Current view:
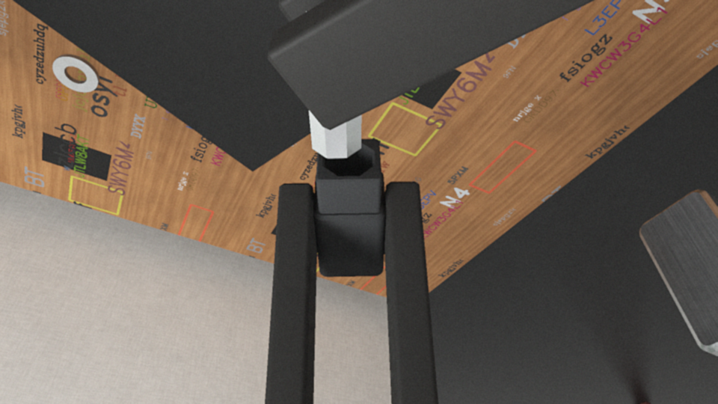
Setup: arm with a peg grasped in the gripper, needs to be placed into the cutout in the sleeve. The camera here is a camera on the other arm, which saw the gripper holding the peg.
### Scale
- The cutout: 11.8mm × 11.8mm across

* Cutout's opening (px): (348, 158)
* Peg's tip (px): (337, 144)
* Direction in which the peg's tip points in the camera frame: [0.00, 0.69, 0.72]
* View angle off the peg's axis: 50 degrees
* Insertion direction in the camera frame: [0.00, 0.69, 0.72]
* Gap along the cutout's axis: 4 mm
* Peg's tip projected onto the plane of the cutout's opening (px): (337, 158)
